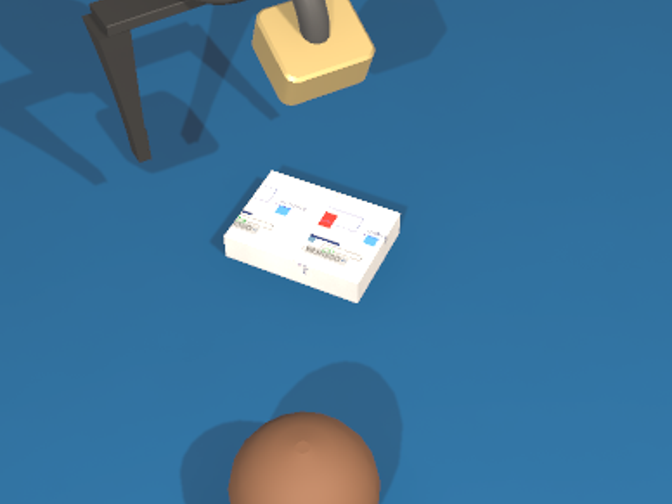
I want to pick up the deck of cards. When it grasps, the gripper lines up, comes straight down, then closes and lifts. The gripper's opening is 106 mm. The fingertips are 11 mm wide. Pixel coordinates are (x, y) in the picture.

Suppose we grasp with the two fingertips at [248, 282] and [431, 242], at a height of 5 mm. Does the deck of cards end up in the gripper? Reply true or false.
false
